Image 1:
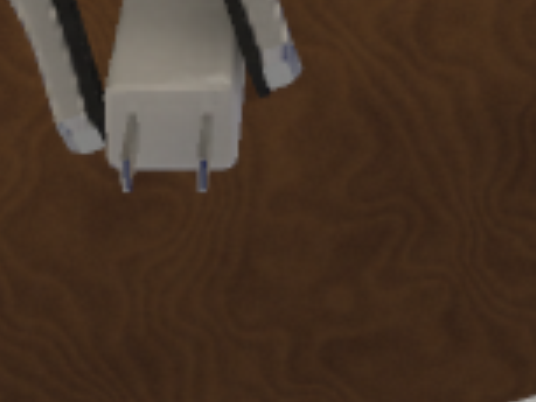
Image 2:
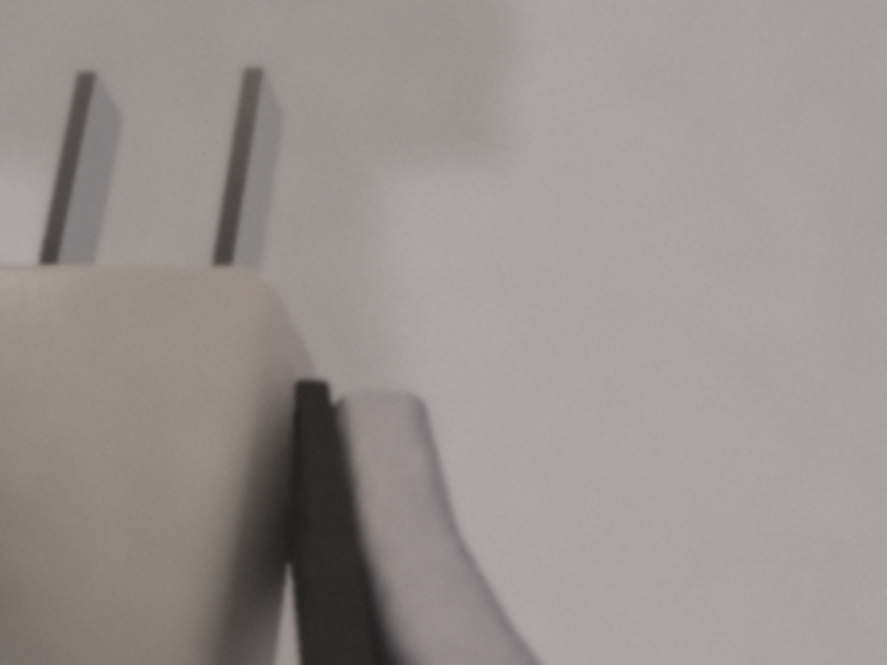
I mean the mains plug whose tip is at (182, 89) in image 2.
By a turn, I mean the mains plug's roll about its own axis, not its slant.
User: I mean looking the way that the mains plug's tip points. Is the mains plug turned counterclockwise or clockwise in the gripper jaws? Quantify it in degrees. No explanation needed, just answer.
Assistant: counterclockwise, 17°

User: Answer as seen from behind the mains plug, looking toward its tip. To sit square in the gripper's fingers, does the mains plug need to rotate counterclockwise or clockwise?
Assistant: clockwise
